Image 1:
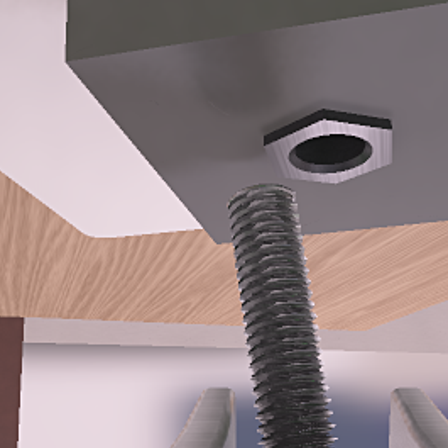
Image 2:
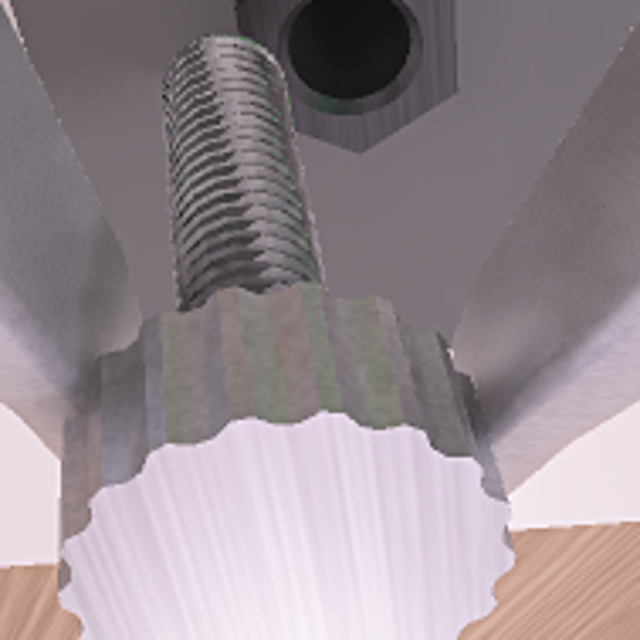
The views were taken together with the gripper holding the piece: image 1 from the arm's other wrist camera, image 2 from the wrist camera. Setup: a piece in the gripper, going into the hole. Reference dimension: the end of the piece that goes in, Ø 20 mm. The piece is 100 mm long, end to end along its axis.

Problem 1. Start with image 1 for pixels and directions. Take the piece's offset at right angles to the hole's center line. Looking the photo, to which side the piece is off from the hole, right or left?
Left
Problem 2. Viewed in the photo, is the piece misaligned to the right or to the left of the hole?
Left
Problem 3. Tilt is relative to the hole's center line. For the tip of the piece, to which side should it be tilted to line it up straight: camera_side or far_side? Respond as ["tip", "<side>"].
["tip", "camera_side"]
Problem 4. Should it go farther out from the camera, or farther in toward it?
Farther out from the camera, 2.1 mm.
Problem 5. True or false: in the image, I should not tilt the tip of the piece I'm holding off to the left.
True
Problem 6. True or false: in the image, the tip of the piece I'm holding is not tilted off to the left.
False
